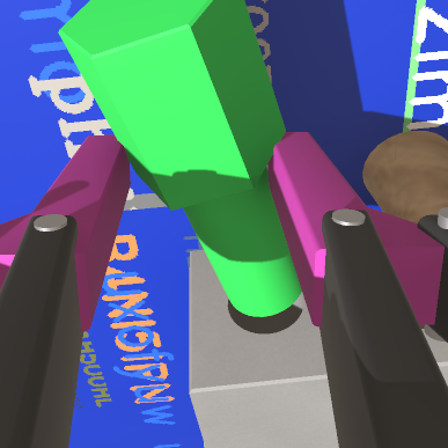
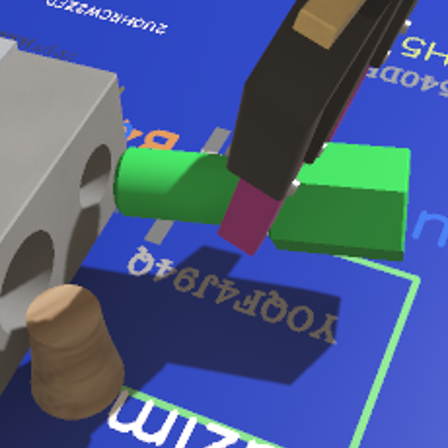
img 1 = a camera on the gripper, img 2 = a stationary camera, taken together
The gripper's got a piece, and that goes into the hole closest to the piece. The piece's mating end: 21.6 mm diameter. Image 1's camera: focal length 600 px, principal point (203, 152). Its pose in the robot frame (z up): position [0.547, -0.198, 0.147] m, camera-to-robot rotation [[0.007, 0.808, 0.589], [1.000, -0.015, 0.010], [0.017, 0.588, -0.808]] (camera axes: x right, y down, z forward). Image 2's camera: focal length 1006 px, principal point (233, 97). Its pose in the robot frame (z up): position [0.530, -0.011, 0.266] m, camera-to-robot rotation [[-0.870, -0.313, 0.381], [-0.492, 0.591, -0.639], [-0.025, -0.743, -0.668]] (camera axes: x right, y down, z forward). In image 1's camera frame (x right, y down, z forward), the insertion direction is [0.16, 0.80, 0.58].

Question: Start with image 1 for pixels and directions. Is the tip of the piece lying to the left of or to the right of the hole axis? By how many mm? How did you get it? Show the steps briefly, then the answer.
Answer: Tip at (267, 286), hole at (265, 302)
Gap along the axis ≈ 10.2 mm
Pushed straight in, it lands at (270, 310)
Its miss has a component of 4.1 px to the right
Scale that way ≈ 3.53 px/mm
Offset = 4.1 / 3.53 = 1.2 mm
=> Right, 1.2 mm
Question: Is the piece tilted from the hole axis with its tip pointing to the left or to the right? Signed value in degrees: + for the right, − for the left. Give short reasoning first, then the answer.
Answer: Tip at (267, 286)
50 mm back along its center line: (209, 152)
If it were straight, that would be at (246, 137)
The difference has a component of 38.6 px to the left
At about 4.5 px/mm, that's 38.6 / 4.5 = 8.6 mm
Its back end leans asin(8.6 / 50) = 10° that way, so its tip points to the right
=> 10
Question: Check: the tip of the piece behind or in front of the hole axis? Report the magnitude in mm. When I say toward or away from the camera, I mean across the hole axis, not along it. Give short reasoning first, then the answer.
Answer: Image 1: tip at (267, 286), hole at (265, 302)
Image 2: tip at (122, 180), hole at (95, 177)
Let g be the gap along the axis, d the offset away from image 1's camera, and s the offset to the right in image 1
s ≈ 1.2 mm
In image 1 it looks 4.0 mm out along the axis: 0.64 g + 0.77 d = 4.0
In image 2 it looks 8.2 mm out along the axis: 0.92 g + 0.3 d - 0.24 s = 8.2
Solving: g = 10.3 mm, d = -3.4 mm
=> In front, 3.4 mm
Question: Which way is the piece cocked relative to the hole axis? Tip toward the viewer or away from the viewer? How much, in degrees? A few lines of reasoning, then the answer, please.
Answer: If it were straight, the piece would be seen about 41° from end-on
It's seen about 39° from end-on
Its back end leans 41 - 39 = 2° toward the viewer, so its tip points away from the viewer
=> Away, 2 degrees
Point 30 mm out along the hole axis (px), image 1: (254, 226)
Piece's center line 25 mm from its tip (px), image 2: (199, 187)
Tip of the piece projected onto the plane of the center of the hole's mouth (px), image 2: (92, 173)
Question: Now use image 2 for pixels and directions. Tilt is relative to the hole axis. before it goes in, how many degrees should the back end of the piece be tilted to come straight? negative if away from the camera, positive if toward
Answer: +4°
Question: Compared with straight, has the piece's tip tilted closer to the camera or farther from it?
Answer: Closer to the camera.
